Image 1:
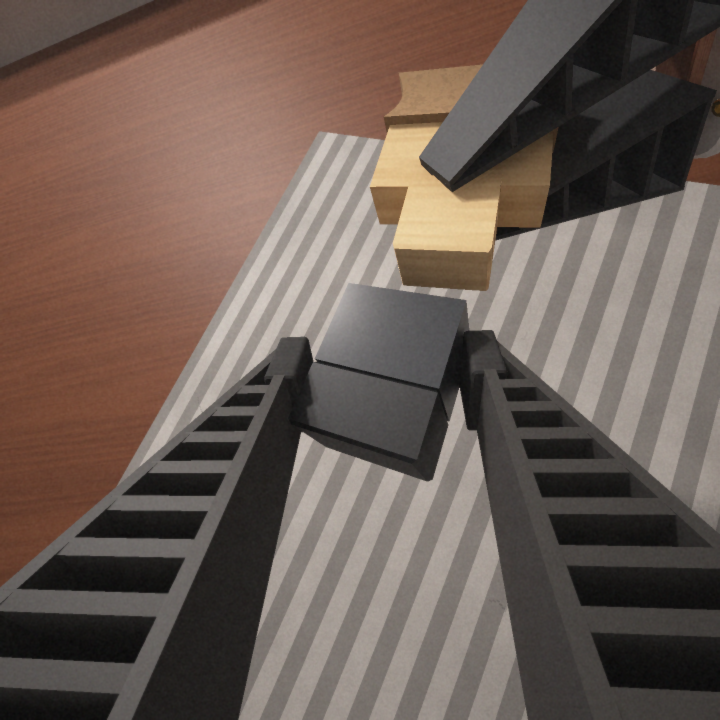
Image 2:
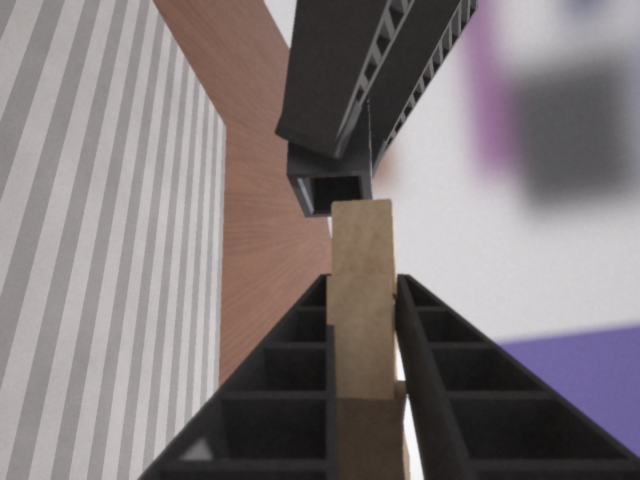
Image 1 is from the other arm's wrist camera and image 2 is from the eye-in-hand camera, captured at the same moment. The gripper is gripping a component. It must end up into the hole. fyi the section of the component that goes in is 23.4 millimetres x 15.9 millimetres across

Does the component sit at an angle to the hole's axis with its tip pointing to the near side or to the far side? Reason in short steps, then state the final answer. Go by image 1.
Tip at [441, 270]
20 mm back along its center line: [453, 211]
If it were straight, that would be at [462, 211]
The difference has a component of 2.3 px to the far side
At about 2.73 px/mm, that's 2.3 / 2.73 = 0.8 mm
Its tail end leans asin(0.8 / 20) = 2° that way, so its tip points to the near side
=> near side
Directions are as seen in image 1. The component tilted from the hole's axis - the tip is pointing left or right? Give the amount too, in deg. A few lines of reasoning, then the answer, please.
Tip at [441, 270]
20 mm back along its center line: [453, 211]
If it were straight, that would be at [462, 211]
The difference has a component of 8.0 px left
At about 3.69 px/mm, that's 8.0 / 3.69 = 2.2 mm
Its tail end leans asin(2.2 / 20) = 6° that way, so its tip points right
=> right, 6°
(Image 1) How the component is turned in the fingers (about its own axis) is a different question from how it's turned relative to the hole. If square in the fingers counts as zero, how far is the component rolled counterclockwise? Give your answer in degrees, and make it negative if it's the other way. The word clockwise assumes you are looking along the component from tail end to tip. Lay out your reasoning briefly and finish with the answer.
Across its tip, its midline runs from [399, 268] to [487, 273]
Square in the fingers, that would run from [400, 273] to [486, 267]
So it's rolled about 10° counterclockwise
=> +10
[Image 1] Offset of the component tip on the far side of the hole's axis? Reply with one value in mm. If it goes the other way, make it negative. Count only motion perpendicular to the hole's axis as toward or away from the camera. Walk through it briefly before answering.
Image 1: tip at [441, 270], hole at [412, 316]
Image 2: tip at [365, 212], hole at [333, 196]
Let g be the gap along the axis, d the offset away from image 1's camera, and s the offset to the right in image 1
s ≈ 3.2 mm
In image 1 it looks 13.2 mm out along the axis: 0.89 g - 0.46 d + 0.01 s = 13.2
In image 2 it looks 9.1 mm across the axis (right is positive): -0.9 d - 0.44 s = 9.1
Solving: g = 8.8 mm, d = -11.7 mm
=> -11.7
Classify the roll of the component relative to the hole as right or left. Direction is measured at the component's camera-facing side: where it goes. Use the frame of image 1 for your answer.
right
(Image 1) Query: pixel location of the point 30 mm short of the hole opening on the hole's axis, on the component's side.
[442, 232]
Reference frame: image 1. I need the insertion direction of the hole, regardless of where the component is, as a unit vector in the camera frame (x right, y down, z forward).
[-0.34, 0.87, -0.35]
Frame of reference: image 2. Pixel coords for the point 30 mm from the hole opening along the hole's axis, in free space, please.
[333, 290]
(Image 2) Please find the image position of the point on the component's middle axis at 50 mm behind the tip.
[369, 396]
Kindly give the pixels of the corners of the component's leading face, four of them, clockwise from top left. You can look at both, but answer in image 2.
[333, 201], [390, 198], [393, 221], [344, 223]
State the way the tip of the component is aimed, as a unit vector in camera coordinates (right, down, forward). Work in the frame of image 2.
[0.00, -0.97, 0.23]
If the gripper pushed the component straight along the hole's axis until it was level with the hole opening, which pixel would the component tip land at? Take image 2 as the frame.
[364, 185]
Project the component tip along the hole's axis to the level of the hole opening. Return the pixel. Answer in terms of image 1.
[431, 299]
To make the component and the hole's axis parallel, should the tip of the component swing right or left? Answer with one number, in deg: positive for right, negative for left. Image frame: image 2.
0
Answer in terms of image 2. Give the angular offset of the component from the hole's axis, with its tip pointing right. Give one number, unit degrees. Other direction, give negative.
0
